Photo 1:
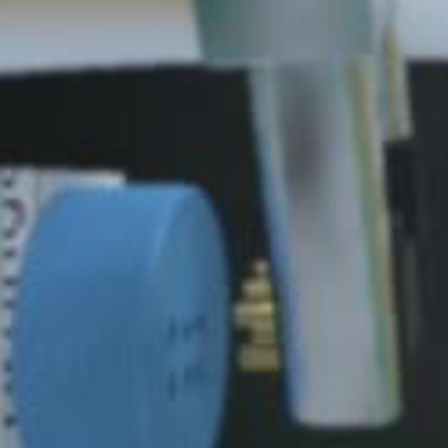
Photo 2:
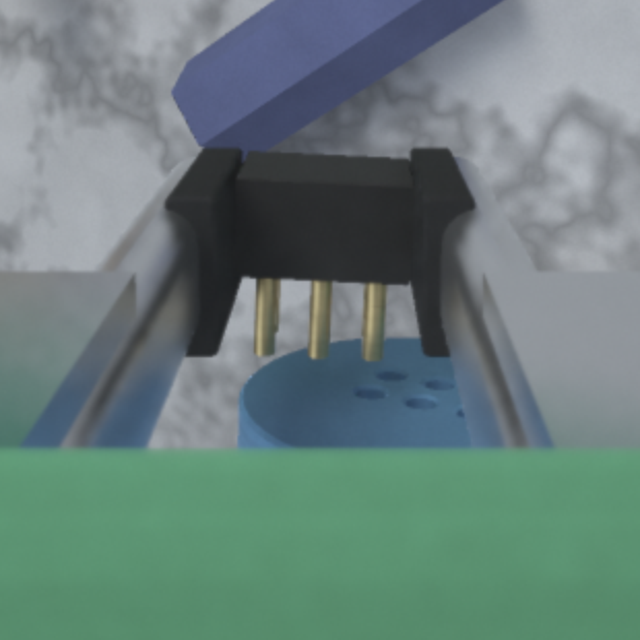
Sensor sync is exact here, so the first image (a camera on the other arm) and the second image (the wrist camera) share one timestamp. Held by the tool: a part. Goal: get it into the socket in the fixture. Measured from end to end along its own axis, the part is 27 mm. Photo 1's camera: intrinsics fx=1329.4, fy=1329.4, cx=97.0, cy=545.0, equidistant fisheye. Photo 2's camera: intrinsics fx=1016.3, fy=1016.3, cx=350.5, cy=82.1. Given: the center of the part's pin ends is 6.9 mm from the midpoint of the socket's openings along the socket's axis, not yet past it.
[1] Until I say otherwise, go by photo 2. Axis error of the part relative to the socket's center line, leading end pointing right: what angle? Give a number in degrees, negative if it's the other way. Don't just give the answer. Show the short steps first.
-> Leading end at (319, 343)
20 mm back along its center line: (325, 215)
If it were straight, that would be at (321, 213)
The difference has a component of 3.9 px right
At about 6.71 px/mm, that's 3.9 / 6.71 = 0.6 mm
Its back end leans asin(0.6 / 20) = 2° that way, so its leading end points left
So: -2

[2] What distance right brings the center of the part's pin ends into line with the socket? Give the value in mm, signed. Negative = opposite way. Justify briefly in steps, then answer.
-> Leading end at (319, 343), socket at (430, 392)
Gap along the axis ≈ 6.9 mm
Pushed straight in, it lands at (318, 387)
Its miss has a component of 111.8 px left
Scale that way ≈ 6.61 px/mm
Offset = 111.8 / 6.61 = 16.9 mm
So: 16.9

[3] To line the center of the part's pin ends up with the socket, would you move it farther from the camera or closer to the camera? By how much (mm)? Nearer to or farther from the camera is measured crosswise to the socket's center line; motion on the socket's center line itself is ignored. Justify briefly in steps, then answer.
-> Photo 2: leading end at (319, 343), socket at (430, 392)
Photo 1: leading end at (251, 313), socket at (188, 357)
Let g be the gap along the axis, d the offset away from photo 2's camera, and s the offset to the right in photo 2
s ≈ -16.9 mm
In photo 2 it looks 6.2 mm out along the axis: 0.93 g + 0.37 d + 0.02 s = 6.2
In photo 1 it looks -8.1 mm across the axis (down is positive): 0.87 d + 0.49 s = -8.1
Solving: g = 6.9 mm, d = 0.2 mm
So: 0.2 mm closer

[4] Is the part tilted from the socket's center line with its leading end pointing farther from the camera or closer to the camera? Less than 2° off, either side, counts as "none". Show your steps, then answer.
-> If it were straight, the part would be seen about 71° from end-on
It's seen about 67° from end-on
Its back end leans 71 - 67 = 4° closer to the camera, so its leading end points farther from the camera
So: Farther

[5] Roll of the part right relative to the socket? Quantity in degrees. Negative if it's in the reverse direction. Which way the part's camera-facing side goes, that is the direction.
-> 24

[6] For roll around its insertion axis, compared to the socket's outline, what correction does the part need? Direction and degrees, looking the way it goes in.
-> Clockwise 24°
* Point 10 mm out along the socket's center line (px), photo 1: (247, 360)
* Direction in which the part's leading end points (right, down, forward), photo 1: [-0.93, -0.05, 0.38]
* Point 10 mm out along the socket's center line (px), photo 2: (432, 327)
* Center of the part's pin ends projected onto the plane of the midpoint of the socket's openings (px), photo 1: (212, 312)

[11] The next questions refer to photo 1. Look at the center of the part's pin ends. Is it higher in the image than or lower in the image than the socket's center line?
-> Higher

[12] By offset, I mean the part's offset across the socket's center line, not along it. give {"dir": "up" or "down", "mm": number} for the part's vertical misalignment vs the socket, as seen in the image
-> {"dir": "up", "mm": 7.8}
